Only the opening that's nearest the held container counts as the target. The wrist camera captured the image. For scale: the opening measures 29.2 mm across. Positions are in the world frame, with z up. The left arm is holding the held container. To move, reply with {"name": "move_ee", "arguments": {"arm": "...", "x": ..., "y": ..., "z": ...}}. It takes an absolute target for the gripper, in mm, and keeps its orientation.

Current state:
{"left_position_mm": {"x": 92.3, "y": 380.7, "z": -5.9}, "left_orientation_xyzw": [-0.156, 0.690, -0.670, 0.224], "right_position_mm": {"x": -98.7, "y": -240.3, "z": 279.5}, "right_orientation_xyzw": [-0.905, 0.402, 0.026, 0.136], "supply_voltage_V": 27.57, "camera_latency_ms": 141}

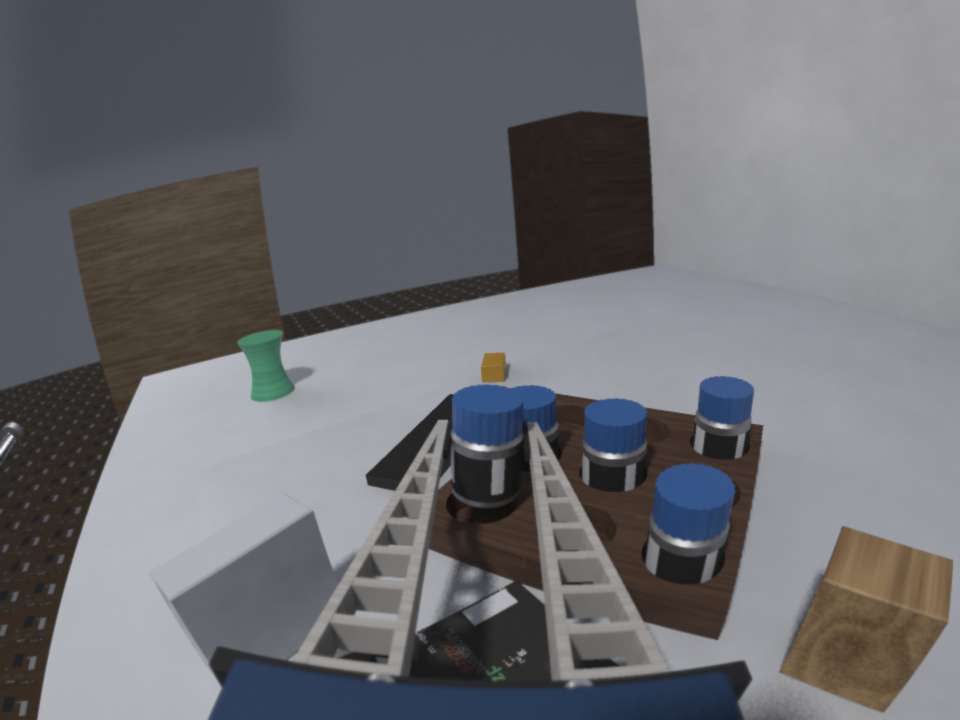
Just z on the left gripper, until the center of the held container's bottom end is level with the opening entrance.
{"name": "move_ee", "arguments": {"arm": "left", "x": 92.3, "y": 380.7, "z": -11.2}}

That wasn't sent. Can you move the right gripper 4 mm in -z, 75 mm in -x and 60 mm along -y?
{"name": "move_ee", "arguments": {"arm": "right", "x": -173.7, "y": -300.3, "z": 275.5}}
